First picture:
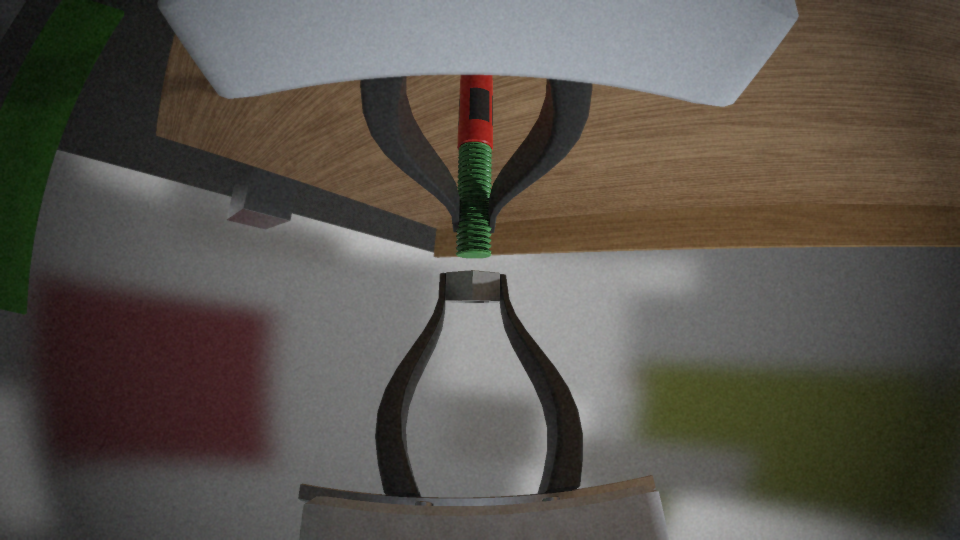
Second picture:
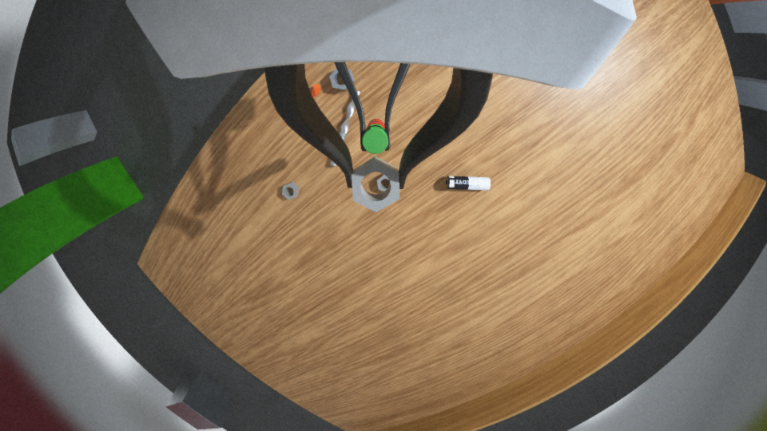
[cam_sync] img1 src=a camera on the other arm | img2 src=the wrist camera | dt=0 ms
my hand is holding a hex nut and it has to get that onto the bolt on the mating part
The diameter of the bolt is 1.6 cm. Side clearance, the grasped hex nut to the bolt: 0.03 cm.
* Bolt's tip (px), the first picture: (473, 255)
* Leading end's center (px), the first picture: (472, 274)
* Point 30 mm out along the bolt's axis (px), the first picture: (472, 325)
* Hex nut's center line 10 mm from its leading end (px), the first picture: (472, 294)
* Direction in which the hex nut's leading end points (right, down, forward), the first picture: [0.01, -0.99, 0.15]
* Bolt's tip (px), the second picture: (375, 141)
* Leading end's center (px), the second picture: (375, 180)
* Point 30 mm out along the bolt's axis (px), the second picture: (374, 148)
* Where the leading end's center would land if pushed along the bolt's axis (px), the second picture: (375, 178)
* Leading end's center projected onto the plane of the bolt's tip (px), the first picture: (472, 263)
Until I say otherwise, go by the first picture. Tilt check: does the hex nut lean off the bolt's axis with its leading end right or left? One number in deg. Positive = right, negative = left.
0
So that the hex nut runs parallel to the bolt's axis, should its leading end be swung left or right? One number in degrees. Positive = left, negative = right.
0
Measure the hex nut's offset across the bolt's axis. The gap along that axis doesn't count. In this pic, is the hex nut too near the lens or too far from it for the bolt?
Too far
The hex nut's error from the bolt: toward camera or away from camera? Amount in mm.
Away from camera, 22.8 mm.
